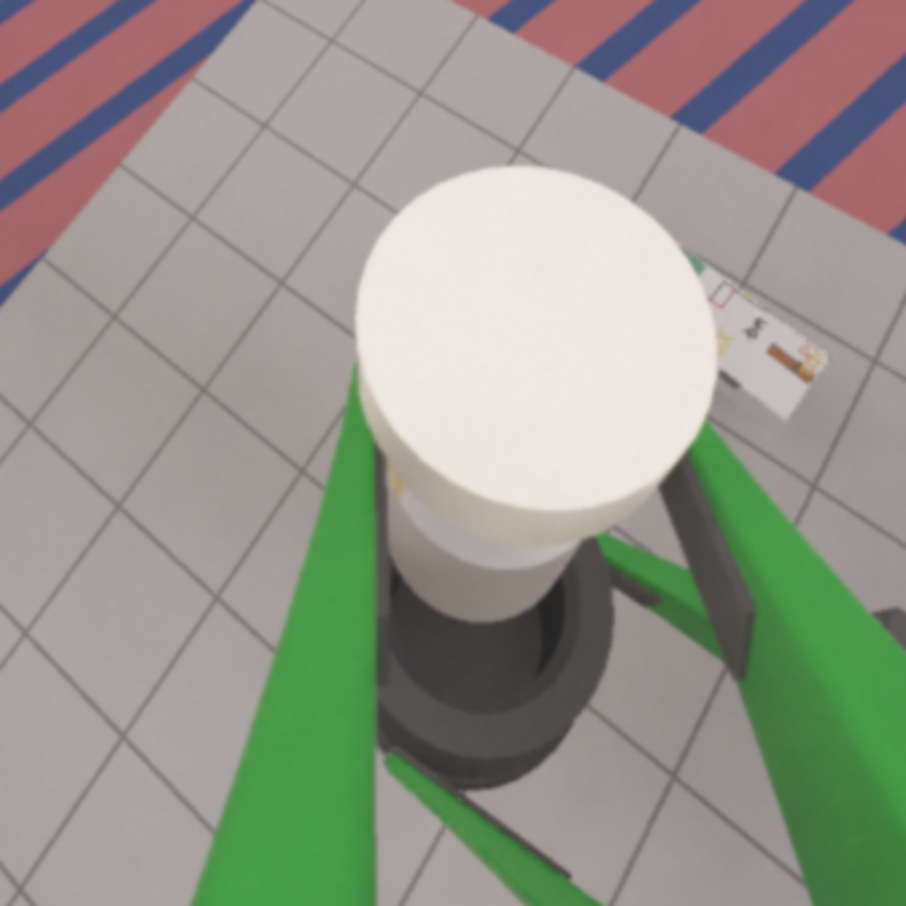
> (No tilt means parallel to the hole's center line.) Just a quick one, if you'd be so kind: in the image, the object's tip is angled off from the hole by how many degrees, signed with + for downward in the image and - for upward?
-2°
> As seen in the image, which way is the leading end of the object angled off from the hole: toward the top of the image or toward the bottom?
top
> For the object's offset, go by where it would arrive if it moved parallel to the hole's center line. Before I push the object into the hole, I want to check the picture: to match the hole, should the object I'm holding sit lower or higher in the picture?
lower
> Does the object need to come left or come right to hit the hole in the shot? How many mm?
Right, 1.5 mm
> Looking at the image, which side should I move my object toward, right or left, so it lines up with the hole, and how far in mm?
Right, 1.5 mm
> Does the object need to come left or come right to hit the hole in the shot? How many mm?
Right, 1.5 mm
